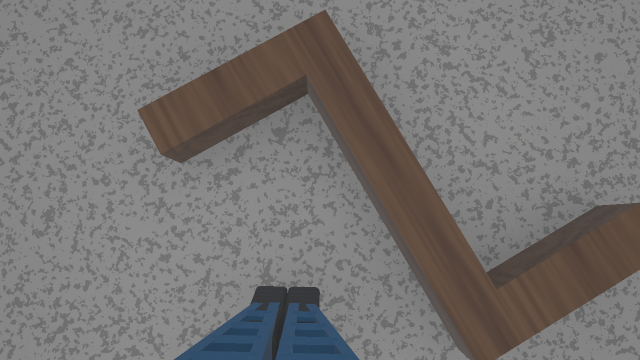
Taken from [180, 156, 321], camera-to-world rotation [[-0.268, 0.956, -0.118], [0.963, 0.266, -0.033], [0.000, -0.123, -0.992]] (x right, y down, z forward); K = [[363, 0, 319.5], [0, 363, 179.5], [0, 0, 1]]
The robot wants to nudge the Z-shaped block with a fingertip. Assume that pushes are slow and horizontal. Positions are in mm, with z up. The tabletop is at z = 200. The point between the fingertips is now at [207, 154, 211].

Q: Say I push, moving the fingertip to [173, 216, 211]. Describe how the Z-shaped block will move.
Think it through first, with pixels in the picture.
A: The push goes from [287, 311] to [520, 256].
In the picture, it goes mostly right.
The center of mass is at [392, 181].
The push's line passes below the center of mass.
Pushing right, below the center of mass, turns it counterclockwise.
Answer: It slides, and turns counterclockwise by about 25° (seen from above).

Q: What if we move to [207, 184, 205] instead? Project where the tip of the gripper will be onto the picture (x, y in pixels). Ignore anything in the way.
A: [384, 333]

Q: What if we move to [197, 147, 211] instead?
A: [275, 271]
